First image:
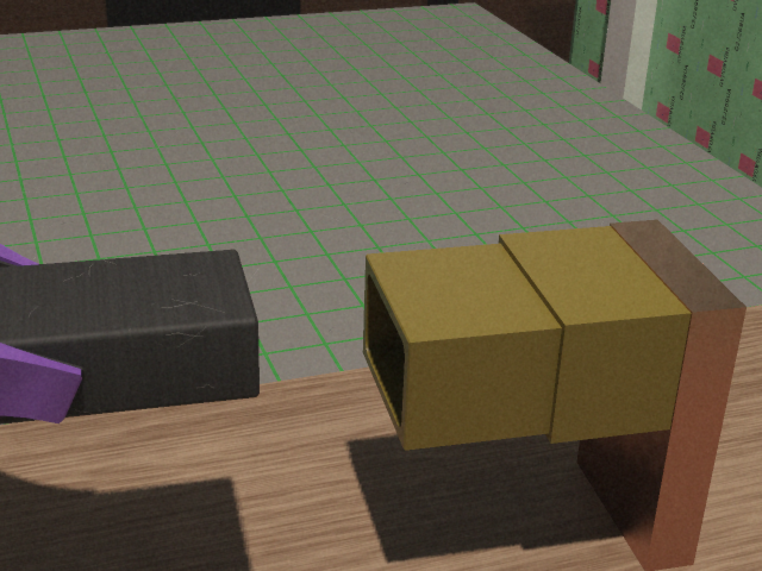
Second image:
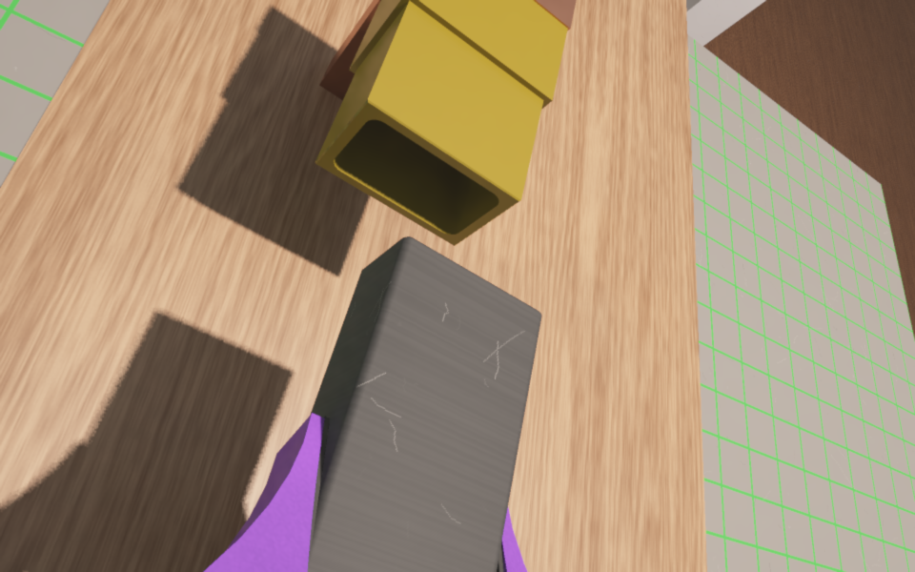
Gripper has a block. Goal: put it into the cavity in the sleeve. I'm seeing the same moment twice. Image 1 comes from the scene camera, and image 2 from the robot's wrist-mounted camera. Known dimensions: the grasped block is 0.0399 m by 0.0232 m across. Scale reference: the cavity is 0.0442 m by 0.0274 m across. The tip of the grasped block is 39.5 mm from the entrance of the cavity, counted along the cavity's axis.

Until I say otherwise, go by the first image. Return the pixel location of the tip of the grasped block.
(248, 320)
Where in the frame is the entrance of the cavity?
(383, 348)
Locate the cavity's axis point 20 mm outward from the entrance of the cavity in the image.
(314, 355)
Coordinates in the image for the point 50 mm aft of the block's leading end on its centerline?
(49, 338)
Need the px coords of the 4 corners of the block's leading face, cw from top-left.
(237, 250), (258, 321), (259, 395), (239, 319)
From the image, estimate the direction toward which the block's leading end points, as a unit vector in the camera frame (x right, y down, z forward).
[0.97, -0.08, 0.22]
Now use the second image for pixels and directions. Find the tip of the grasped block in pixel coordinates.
(452, 290)
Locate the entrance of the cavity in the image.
(416, 182)
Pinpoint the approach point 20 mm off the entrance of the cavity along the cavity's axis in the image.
(397, 237)
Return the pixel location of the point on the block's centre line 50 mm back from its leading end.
(397, 495)
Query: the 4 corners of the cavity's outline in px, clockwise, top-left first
(372, 114), (504, 200), (451, 237), (329, 164)
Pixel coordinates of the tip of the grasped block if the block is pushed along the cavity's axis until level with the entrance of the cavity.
(484, 170)
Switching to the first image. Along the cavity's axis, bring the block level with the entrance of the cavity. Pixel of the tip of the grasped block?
(395, 307)
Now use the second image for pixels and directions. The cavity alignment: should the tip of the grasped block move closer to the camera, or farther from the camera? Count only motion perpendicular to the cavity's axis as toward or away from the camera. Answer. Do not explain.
farther
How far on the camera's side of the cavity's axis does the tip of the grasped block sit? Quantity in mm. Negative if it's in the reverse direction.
+13.7
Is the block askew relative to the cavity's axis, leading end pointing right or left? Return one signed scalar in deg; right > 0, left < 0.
0
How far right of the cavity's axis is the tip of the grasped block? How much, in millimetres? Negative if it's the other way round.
+17.3
